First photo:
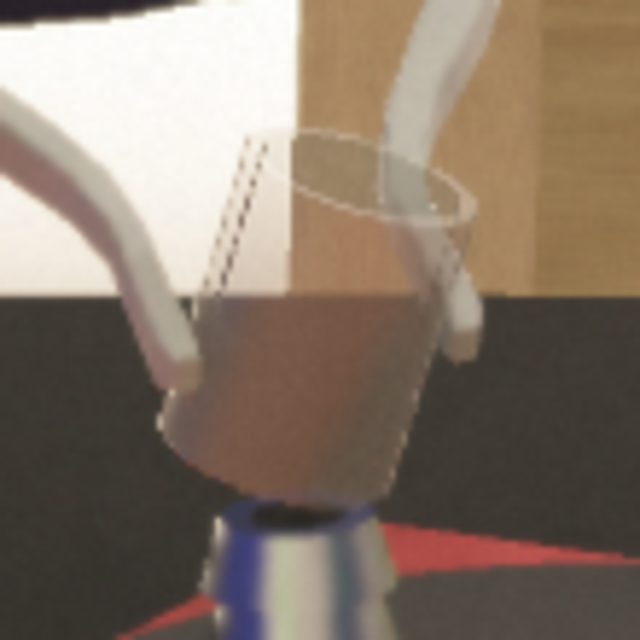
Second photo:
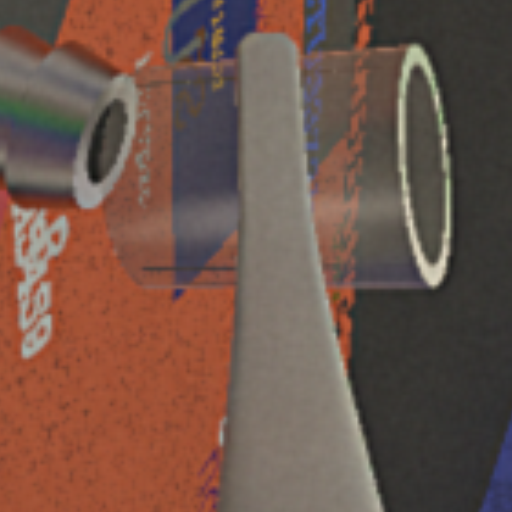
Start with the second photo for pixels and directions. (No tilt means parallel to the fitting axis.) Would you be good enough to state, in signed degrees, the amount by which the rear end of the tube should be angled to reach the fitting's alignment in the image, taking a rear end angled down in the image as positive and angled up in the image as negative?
+17°
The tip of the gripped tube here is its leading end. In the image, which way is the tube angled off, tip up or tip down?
Tip down
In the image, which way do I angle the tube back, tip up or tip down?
Tip up
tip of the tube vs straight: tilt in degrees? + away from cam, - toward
+7°
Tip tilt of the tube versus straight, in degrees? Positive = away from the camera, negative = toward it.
+7°
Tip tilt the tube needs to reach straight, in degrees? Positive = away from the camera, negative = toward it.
-7°
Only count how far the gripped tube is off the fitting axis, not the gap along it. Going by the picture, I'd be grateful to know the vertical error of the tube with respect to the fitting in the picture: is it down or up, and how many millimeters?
Down, 1.8 mm
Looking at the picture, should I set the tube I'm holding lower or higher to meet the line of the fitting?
higher
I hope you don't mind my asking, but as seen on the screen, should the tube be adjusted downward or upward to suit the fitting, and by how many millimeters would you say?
Upward, 1.8 mm
